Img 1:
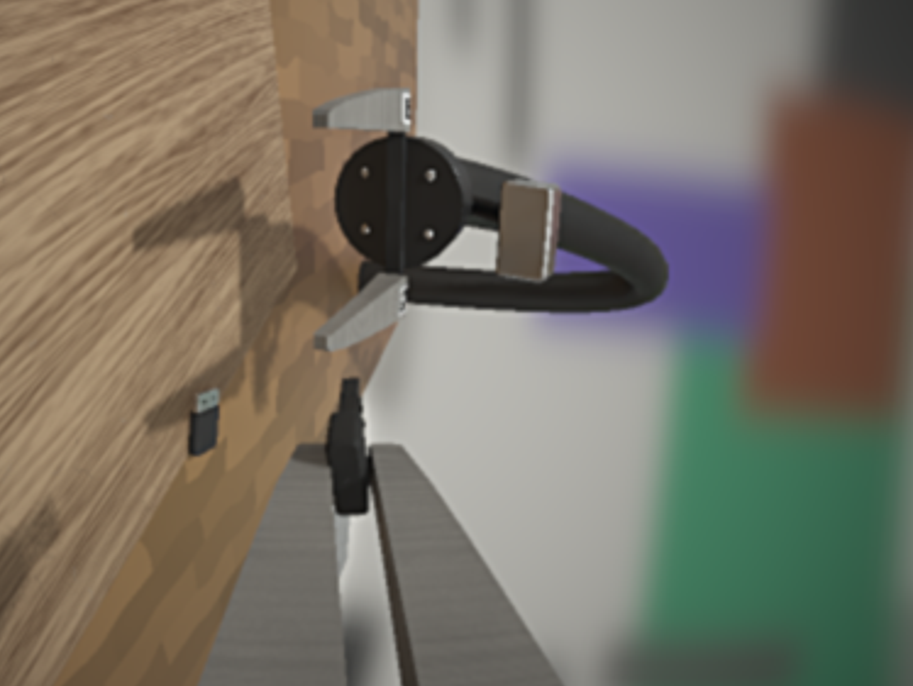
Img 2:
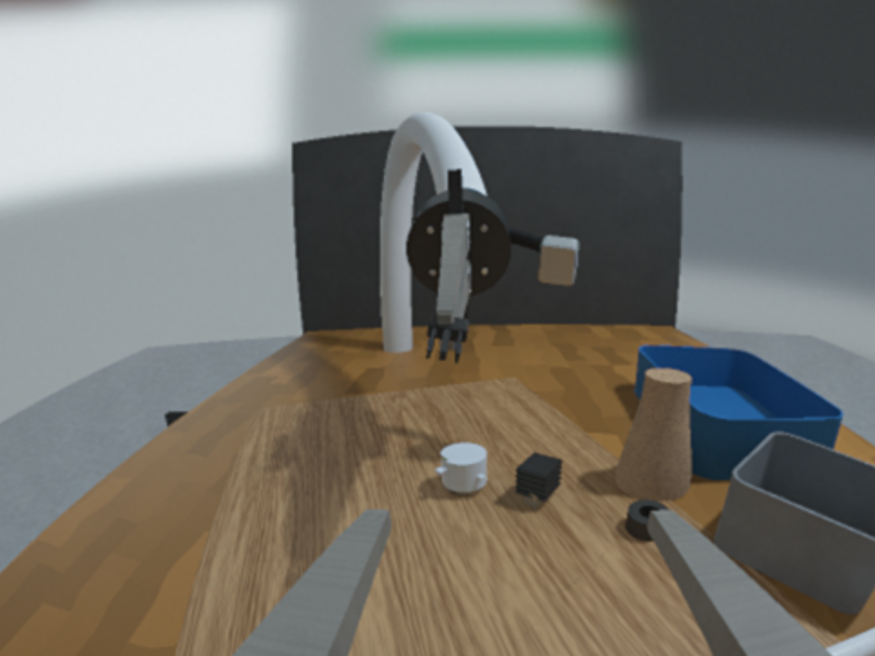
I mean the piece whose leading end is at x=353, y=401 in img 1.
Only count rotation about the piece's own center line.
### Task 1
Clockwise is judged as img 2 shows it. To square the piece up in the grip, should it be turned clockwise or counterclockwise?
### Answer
Counterclockwise
